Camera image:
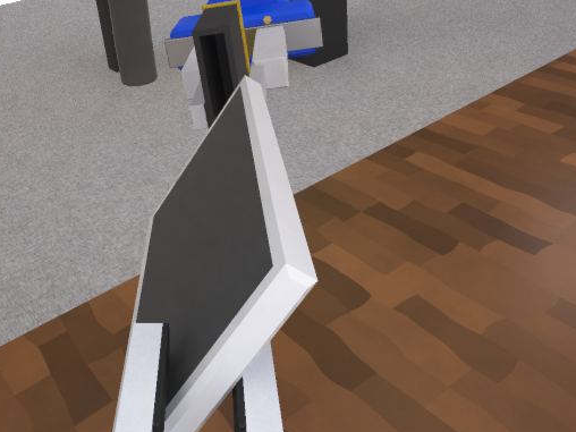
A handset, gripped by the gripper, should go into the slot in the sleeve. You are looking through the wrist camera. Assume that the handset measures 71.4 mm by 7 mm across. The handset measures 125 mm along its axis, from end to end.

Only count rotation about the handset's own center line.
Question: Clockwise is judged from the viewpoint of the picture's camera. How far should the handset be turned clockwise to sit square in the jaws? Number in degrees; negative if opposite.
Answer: -31
